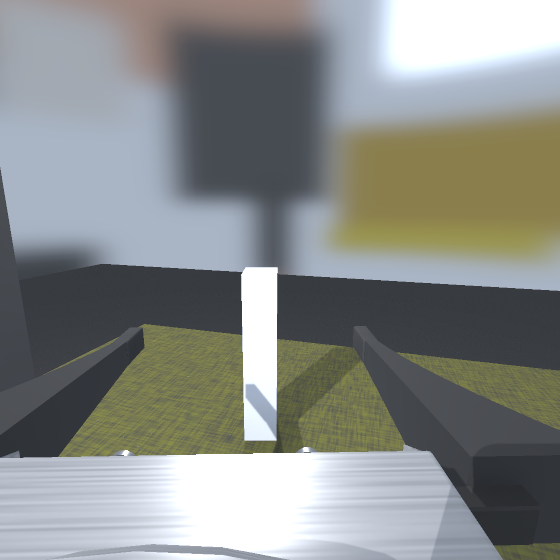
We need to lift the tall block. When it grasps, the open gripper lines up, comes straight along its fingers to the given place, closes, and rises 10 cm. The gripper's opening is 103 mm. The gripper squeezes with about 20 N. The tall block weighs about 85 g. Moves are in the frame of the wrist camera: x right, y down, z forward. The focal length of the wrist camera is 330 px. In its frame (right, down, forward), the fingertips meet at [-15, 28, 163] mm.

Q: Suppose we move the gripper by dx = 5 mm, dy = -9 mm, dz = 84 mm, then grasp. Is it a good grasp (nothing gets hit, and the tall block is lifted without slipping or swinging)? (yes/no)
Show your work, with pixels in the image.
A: Open fingertips: [196, 306] and [334, 305]
Their height above the table: 102 mm
Way in: clear.
The fingers overlap it by 16 mm from their tips.
Width at the pads: 24 mm
Once gripped, the pads press on it head-on.
Weight: about 85 g
Center of mass: [261, 353]
The pads can hold that.
Answer: yes

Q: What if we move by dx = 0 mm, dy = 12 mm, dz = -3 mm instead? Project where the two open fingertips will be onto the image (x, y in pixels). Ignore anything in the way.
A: [141, 364] and [354, 362]

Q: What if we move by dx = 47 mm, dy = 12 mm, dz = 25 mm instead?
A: [244, 351] and [424, 350]

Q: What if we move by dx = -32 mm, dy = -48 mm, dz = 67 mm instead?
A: [138, 251] and [286, 251]

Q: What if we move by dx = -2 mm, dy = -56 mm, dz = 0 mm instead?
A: [139, 223] and [348, 224]
